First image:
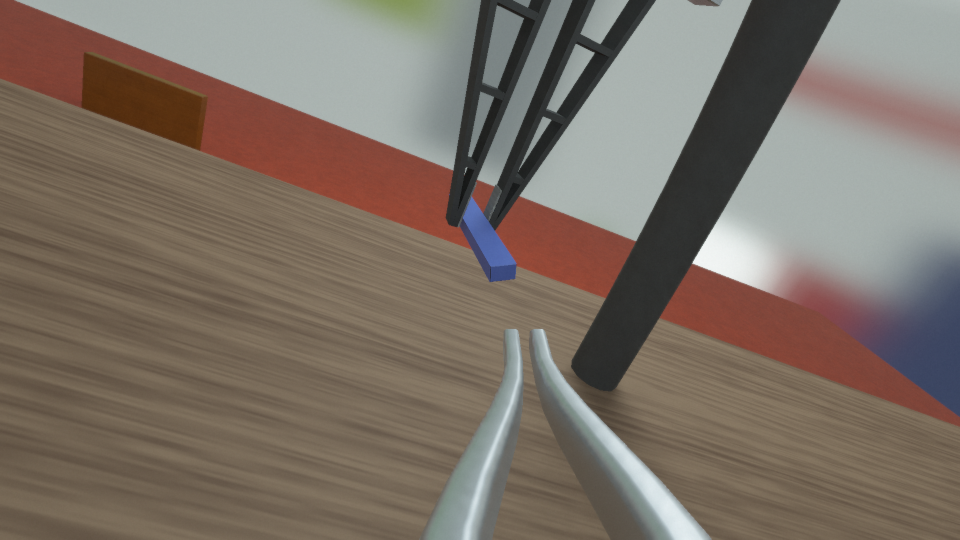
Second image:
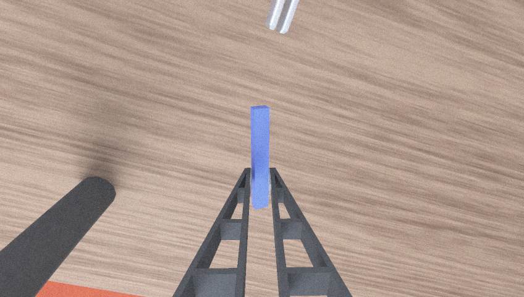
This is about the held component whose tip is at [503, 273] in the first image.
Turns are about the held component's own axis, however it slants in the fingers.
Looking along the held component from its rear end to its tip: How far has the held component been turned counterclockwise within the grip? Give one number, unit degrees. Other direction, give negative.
-21

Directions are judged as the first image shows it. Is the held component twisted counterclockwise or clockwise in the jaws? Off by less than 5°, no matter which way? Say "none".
counterclockwise

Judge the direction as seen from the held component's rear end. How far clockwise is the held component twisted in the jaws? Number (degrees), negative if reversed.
21

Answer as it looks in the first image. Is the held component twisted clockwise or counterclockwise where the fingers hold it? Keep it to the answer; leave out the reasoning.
counterclockwise
